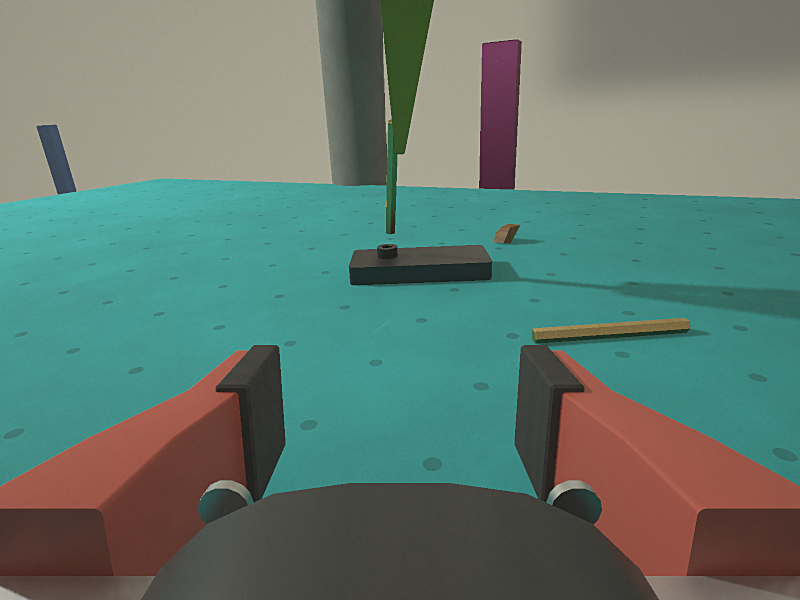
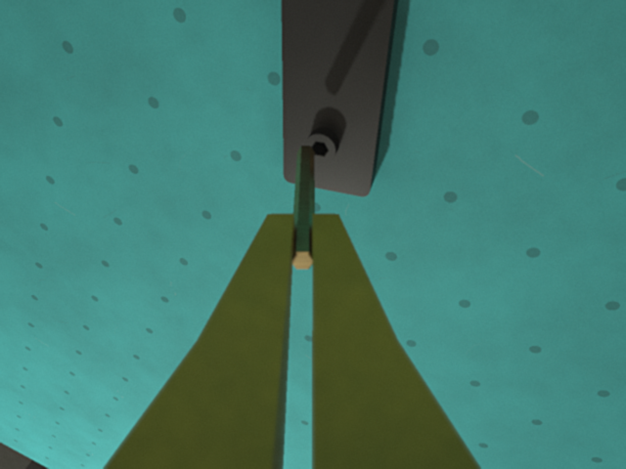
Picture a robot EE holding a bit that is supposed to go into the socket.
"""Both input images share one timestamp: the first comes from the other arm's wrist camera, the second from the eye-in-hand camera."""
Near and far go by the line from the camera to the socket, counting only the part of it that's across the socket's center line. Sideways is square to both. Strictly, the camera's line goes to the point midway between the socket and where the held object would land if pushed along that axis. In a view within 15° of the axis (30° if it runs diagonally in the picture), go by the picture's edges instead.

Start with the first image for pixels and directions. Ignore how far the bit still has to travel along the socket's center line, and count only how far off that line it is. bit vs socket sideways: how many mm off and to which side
2 mm, right
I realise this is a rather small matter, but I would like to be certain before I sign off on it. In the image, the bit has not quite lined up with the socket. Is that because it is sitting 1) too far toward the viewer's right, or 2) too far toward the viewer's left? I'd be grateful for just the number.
1
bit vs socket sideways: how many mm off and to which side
2 mm, right
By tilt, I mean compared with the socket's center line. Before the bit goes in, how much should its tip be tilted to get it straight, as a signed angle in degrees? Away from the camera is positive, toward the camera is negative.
-17°
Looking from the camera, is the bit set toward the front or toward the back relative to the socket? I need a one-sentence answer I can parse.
It is set toward the back.
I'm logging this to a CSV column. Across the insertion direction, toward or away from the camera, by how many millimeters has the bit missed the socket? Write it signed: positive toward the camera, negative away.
-3
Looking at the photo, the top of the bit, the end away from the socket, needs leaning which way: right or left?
left
